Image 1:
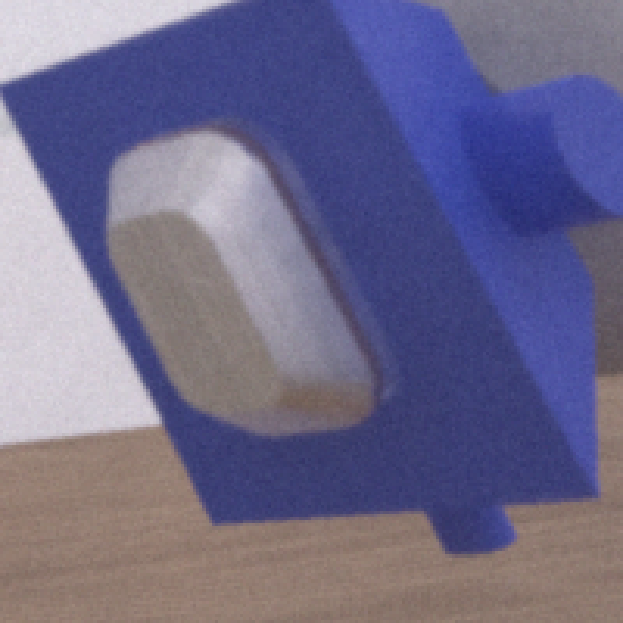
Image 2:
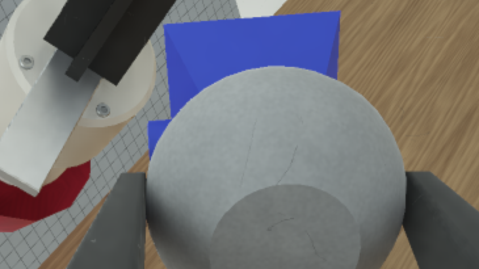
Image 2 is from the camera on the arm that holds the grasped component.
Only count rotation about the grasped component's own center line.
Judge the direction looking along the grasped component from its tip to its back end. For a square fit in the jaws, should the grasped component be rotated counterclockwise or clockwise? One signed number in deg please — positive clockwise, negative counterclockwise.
-4.0
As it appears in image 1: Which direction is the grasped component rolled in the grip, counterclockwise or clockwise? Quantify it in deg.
4.0° clockwise
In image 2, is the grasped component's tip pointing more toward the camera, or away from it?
Away
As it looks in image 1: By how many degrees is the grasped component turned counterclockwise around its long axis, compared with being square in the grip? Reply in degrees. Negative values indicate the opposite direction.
-4.0
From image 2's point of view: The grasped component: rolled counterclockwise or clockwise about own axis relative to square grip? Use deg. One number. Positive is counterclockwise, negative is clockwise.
4.0
